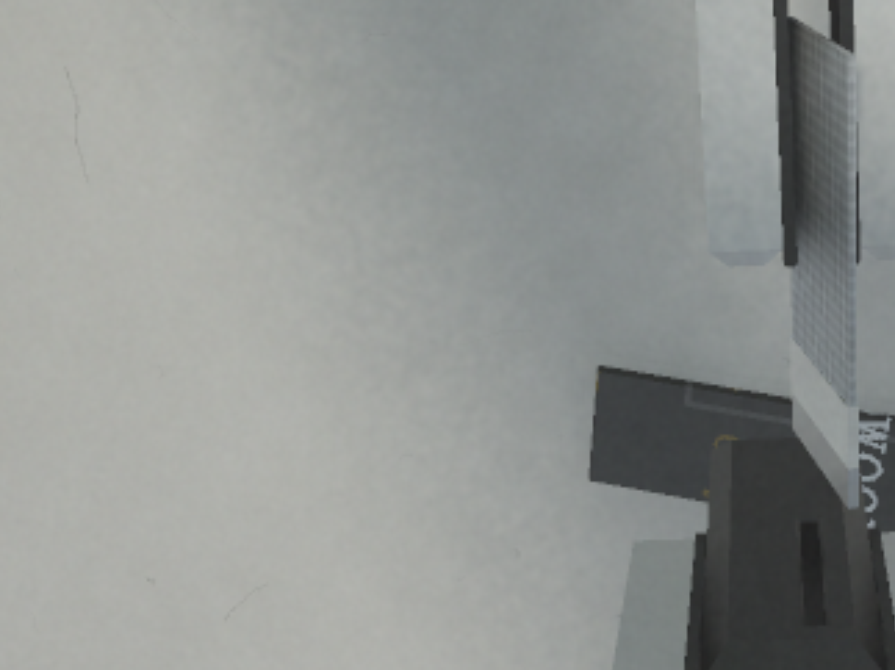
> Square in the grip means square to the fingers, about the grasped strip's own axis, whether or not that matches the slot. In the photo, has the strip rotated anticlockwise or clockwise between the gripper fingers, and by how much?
It has rotated 16° anticlockwise between the fingers.
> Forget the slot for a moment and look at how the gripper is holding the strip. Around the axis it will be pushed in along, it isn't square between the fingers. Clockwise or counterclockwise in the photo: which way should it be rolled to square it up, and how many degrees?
clockwise, 16 degrees
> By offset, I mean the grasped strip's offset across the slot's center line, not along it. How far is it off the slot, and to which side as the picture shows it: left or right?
1 mm to the right
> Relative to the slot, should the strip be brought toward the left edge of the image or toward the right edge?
It should be brought toward the left edge.
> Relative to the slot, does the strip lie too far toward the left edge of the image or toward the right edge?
It lies too far toward the right edge.
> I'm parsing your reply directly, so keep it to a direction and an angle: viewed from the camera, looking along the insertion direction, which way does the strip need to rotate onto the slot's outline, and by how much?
clockwise 16°
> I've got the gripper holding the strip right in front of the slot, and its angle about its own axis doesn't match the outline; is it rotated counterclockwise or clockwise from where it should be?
It's rotated 16° counterclockwise from where it should be.
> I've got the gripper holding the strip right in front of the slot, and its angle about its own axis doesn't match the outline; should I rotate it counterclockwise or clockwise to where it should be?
Rotate it 16° clockwise.
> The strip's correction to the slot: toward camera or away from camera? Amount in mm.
Toward camera, 4 mm.
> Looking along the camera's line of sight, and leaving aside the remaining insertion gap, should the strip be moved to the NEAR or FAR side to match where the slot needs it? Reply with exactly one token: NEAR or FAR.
NEAR
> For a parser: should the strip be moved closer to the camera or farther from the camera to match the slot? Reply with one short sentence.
It should be moved closer to the camera.
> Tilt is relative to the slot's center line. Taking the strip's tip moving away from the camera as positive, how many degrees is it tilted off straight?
-2°
